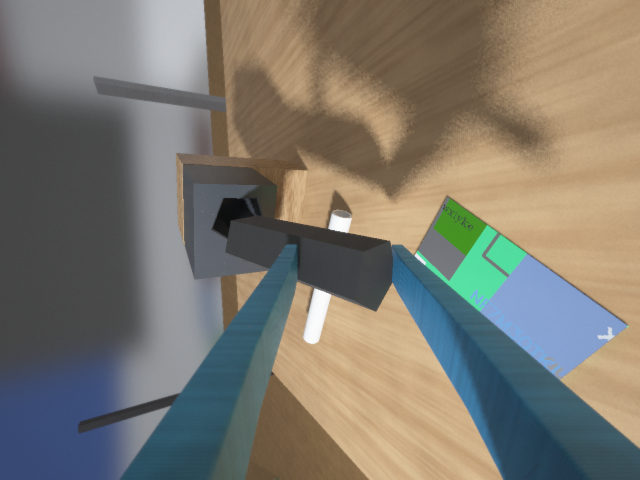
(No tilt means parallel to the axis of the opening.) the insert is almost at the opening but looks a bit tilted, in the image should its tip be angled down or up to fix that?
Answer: its tip should be angled up.

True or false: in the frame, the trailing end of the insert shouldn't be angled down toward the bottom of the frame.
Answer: False

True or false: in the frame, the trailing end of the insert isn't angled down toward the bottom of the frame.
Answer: True

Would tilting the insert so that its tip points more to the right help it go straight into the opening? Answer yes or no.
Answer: yes

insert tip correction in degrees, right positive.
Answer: 18.9

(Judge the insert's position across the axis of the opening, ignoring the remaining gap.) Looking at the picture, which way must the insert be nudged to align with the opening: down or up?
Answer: Up

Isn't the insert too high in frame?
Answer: No

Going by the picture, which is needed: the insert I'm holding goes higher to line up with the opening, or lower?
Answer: higher

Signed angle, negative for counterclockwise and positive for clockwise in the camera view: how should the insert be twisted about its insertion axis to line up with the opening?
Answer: 3.6°

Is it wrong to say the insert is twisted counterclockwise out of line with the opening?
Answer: No
